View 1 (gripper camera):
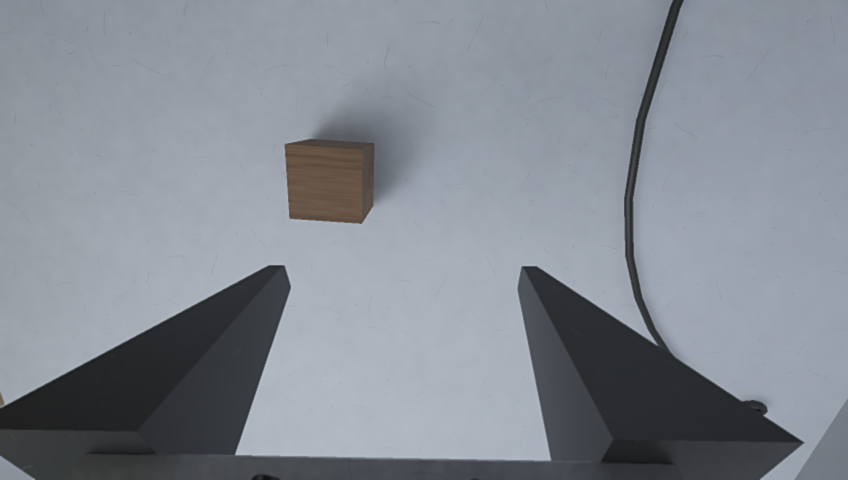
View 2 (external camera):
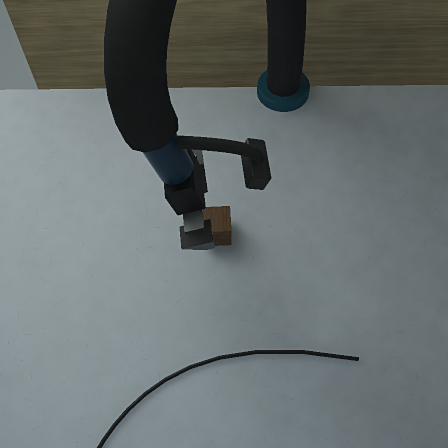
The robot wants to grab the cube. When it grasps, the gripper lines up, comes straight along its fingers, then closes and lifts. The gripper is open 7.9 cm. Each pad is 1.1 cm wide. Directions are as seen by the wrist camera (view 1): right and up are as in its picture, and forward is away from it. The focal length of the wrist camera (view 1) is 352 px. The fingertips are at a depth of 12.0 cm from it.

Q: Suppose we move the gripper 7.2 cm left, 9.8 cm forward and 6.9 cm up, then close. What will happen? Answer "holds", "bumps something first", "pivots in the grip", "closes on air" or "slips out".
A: bumps something first

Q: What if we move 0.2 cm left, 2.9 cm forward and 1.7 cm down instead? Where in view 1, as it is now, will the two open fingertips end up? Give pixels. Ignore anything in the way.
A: (308, 308) and (494, 309)

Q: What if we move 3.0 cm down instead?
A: (288, 361) and (519, 364)

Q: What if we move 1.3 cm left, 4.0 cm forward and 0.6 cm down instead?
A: (293, 279) and (465, 280)

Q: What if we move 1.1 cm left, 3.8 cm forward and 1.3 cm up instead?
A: (296, 239) and (472, 239)

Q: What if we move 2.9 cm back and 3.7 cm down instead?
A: (245, 429) and (549, 433)

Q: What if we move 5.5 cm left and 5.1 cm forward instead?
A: (215, 265) and (377, 266)

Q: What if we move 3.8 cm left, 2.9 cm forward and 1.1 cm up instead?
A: (225, 241) and (410, 242)

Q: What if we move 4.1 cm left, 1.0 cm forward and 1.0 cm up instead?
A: (186, 247) and (398, 247)
